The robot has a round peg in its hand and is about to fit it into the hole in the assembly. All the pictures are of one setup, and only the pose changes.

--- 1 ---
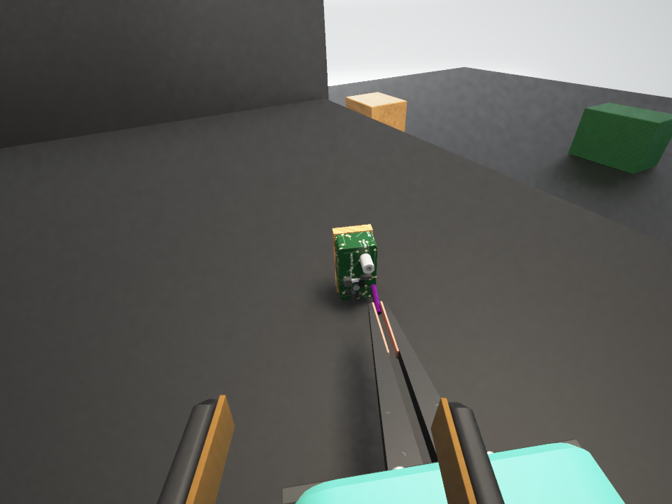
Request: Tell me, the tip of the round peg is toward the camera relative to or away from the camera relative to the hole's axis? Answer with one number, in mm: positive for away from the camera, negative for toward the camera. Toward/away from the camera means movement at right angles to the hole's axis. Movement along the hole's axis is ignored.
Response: 3.2
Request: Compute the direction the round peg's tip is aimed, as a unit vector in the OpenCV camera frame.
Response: [-0.04, -0.57, 0.82]
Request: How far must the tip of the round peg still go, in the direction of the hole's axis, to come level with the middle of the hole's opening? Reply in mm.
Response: 15.2 mm

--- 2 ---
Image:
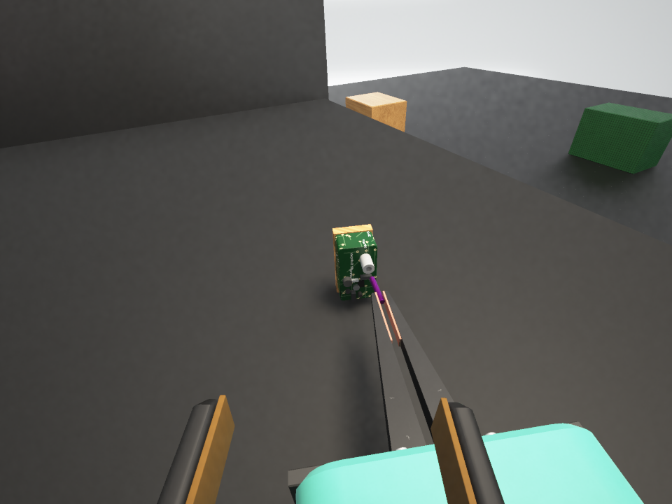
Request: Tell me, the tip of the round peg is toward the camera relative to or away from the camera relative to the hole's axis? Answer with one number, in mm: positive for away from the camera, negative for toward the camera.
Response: 0.0
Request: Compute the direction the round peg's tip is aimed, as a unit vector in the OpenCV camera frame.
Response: [-0.16, -0.50, 0.85]
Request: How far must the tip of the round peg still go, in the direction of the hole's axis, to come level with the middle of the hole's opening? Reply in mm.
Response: 10.7 mm

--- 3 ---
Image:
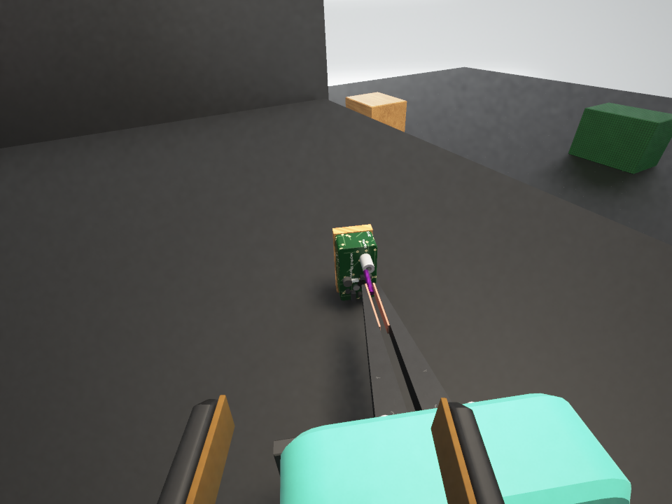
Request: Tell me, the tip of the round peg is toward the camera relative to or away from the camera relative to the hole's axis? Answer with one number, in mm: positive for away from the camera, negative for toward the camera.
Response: -1.0
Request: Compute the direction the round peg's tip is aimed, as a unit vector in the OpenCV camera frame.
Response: [-0.06, -0.49, 0.87]
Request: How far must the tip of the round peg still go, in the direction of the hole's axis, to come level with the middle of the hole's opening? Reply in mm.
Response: 2.7 mm

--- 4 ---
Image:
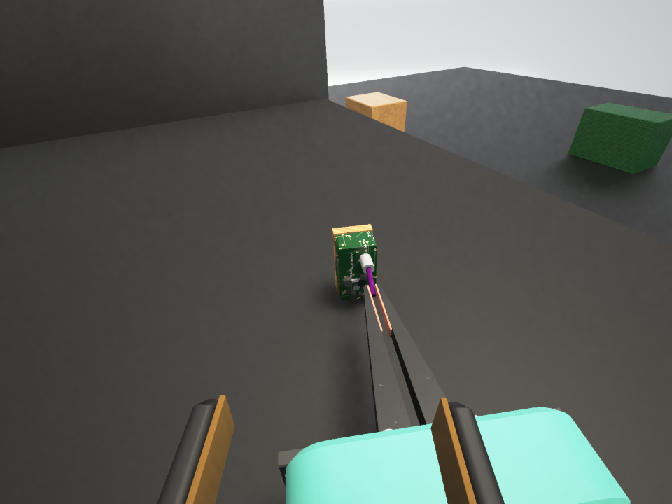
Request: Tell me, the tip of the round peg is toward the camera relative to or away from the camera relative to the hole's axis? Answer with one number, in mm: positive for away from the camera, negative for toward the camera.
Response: -2.9
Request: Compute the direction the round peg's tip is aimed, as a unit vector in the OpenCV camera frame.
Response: [-0.04, -0.61, 0.79]
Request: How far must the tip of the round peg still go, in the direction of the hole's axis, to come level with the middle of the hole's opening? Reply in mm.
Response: 3.9 mm
